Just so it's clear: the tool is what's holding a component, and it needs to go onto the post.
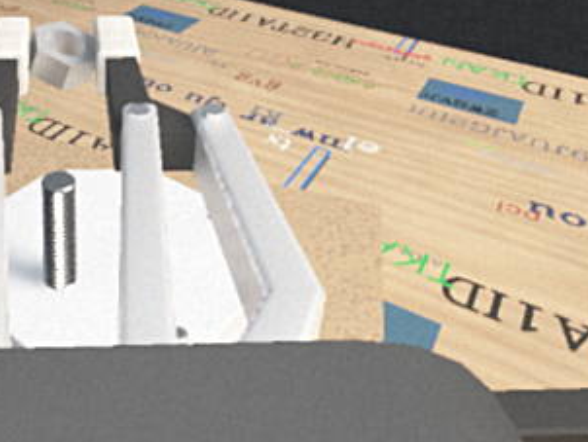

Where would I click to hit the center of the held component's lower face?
x=57, y=67
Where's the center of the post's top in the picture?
x=58, y=180
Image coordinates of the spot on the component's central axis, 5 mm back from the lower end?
x=62, y=53
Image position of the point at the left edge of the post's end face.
x=41, y=180
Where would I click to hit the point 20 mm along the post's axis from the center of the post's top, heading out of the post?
x=57, y=116
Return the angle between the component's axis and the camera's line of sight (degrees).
52°
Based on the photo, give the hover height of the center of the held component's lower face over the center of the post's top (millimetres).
33.1 mm
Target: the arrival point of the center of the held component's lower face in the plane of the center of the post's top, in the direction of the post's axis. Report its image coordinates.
x=58, y=174
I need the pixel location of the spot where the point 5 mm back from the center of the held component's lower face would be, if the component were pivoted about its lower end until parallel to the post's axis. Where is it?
x=57, y=50
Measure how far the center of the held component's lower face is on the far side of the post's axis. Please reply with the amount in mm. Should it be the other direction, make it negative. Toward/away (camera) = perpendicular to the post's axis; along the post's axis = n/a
2.6
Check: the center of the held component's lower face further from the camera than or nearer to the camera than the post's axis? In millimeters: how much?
Further, 2.6 mm
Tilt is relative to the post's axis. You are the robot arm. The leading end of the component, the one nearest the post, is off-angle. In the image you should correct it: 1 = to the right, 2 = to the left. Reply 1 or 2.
1
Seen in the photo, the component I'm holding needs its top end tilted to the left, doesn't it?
Yes
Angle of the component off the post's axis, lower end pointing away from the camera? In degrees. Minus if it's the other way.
13
